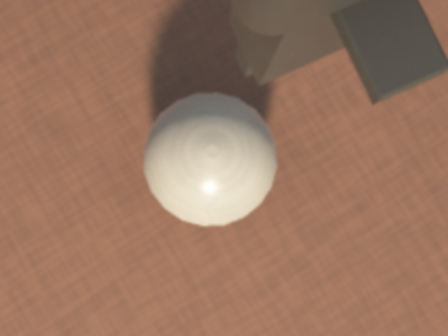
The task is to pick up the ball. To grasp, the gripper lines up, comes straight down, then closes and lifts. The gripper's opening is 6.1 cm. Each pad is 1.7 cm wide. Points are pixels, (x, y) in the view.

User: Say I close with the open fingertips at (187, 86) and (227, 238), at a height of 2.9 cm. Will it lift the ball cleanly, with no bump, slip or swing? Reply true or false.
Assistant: true
